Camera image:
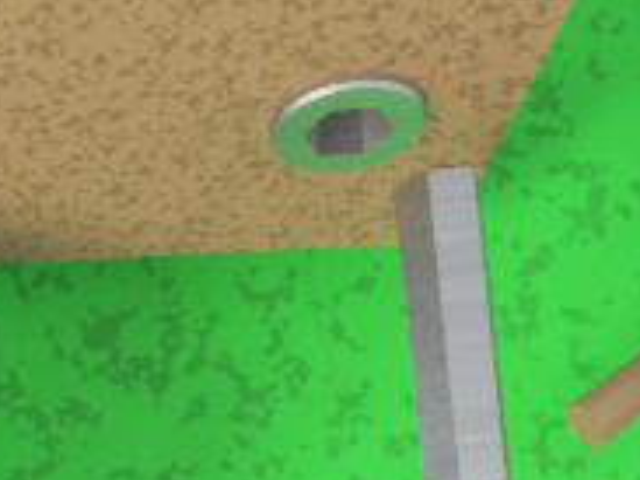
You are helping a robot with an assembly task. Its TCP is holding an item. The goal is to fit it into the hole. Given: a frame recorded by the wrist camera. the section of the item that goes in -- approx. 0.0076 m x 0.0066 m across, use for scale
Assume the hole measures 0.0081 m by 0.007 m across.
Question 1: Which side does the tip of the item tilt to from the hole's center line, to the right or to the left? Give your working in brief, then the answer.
Tip at (436, 180)
20 mm back along its center line: (460, 413)
If it were straight, that would be at (446, 407)
The difference has a component of 15.7 px to the right
At about 12.4 px/mm, that's 15.7 / 12.4 = 1.3 mm
Its back end leans asin(1.3 / 20) = 4° that way, so its tip points to the left
Answer: left

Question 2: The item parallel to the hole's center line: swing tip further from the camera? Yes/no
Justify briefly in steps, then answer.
If it were straight, the item would be seen about 62° from end-on
It's seen about 69° from end-on
Its back end leans 69 - 62 = 7° further from the camera, so its tip points nearer to the camera
Answer: yes
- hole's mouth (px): (348, 132)
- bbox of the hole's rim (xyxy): [304, 108, 392, 155]
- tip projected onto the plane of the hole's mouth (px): (433, 107)
